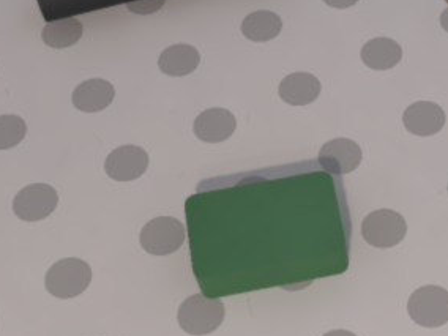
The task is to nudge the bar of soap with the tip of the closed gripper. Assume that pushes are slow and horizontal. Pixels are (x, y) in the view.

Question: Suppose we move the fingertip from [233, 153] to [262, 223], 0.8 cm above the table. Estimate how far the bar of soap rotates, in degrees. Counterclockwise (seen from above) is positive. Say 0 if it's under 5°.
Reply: 0

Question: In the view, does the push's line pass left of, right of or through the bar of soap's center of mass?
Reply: Through it

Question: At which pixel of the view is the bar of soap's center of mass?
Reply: [267, 234]

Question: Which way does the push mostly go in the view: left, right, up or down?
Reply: down
